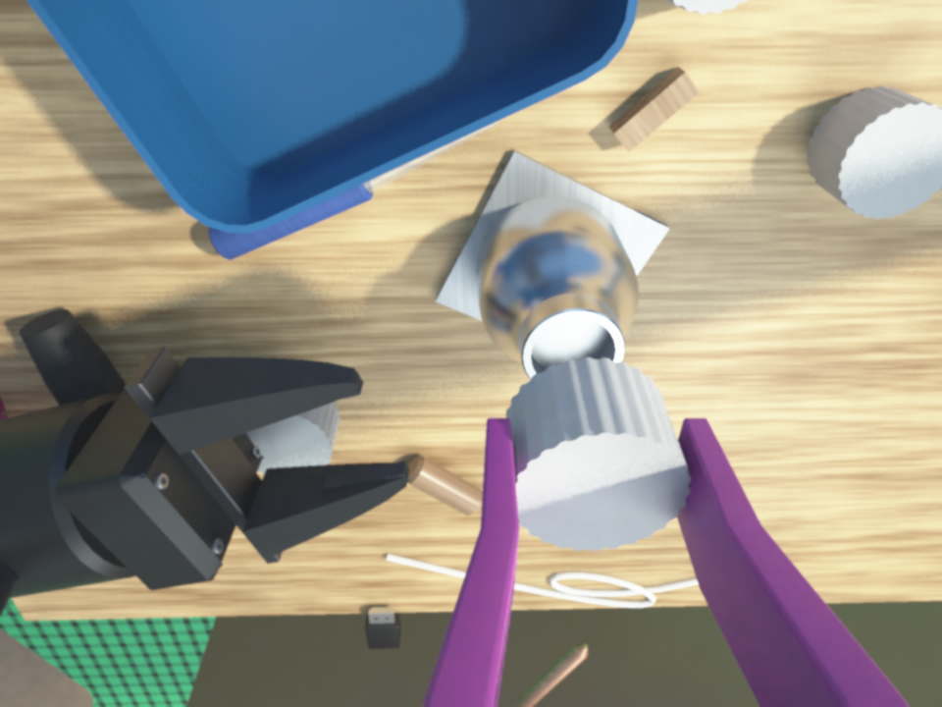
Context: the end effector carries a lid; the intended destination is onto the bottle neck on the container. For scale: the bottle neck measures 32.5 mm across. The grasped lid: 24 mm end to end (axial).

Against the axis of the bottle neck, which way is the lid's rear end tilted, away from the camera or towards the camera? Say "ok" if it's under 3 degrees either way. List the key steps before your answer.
Leading end at (583, 419)
20 mm back along its center line: (597, 482)
If it were straight, that would be at (599, 478)
The difference has a component of 4.4 px away from the camera
At about 3.27 px/mm, that's 4.4 / 3.27 = 1.3 mm
Its rear end leans asin(1.3 / 20) = 4° that way, so its leading end points towards the camera
=> Away
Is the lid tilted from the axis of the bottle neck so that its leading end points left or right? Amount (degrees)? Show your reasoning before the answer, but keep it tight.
Leading end at (583, 419)
20 mm back along its center line: (597, 482)
If it were straight, that would be at (599, 478)
The difference has a component of 3.2 px left
At about 4.62 px/mm, that's 3.2 / 4.62 = 0.7 mm
Its rear end leans asin(0.7 / 20) = 2° that way, so its leading end points right
=> 2 degrees right
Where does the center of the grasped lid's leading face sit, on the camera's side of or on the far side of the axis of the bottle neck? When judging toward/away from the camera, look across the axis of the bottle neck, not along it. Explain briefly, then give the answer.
Leading end at (583, 419), bottle neck at (573, 354)
Gap along the axis ≈ 46.7 mm
Pushed straight on, it lands at (558, 320)
Its miss has a component of 37.1 px towards the camera
Scale that way ≈ 2.72 px/mm
Offset = 37.1 / 2.72 = 13.6 mm
=> Camera's side
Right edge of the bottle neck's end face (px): (622, 341)
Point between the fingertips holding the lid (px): (591, 452)
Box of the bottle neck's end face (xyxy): [523, 311, 623, 394]
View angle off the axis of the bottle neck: 35 degrees
